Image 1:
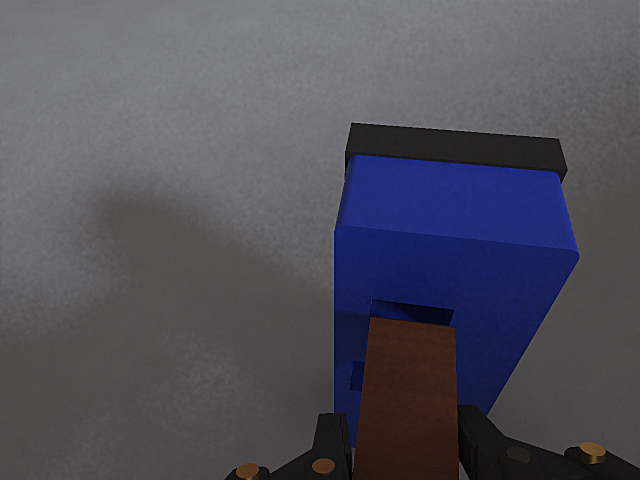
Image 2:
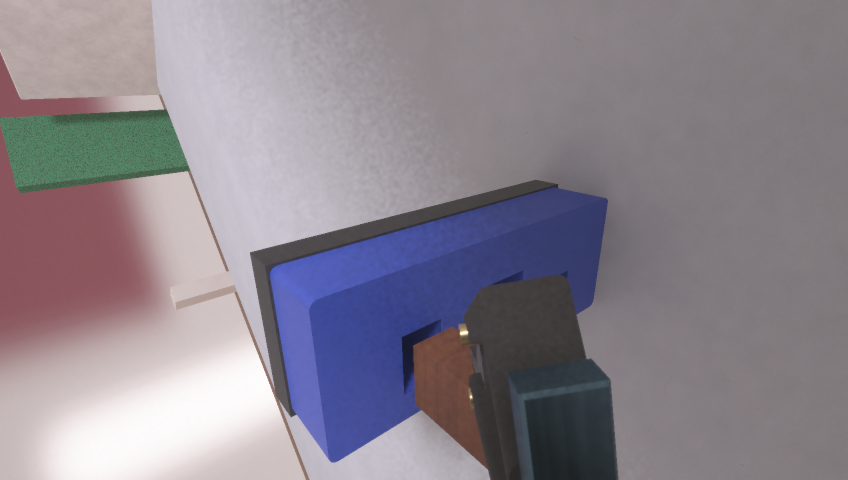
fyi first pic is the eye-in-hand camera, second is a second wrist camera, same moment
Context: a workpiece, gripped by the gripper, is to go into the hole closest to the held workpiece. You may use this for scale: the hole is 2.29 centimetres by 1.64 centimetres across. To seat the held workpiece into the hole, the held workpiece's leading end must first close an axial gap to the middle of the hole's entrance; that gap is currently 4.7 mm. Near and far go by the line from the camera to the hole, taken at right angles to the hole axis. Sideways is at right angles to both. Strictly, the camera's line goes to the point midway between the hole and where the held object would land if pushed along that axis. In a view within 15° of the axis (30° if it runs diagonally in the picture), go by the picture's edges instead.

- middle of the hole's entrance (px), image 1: (409, 320)
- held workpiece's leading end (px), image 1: (408, 334)
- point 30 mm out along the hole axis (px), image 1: (403, 422)
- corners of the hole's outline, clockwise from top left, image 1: (371, 298), (454, 309), (444, 340), (368, 330)
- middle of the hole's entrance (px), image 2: (422, 356)
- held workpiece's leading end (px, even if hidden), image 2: (431, 363)
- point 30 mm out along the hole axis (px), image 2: (489, 407)
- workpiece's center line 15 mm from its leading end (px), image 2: (463, 387)
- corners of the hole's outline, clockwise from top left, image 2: (401, 337), (440, 318), (441, 374), (404, 395)
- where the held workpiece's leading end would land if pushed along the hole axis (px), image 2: (422, 356)
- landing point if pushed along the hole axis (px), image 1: (409, 320)
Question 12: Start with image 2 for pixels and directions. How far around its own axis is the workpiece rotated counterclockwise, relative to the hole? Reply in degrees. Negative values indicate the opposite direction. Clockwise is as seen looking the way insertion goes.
0
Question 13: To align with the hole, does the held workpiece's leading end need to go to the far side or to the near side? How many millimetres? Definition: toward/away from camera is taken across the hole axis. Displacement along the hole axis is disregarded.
0 mm
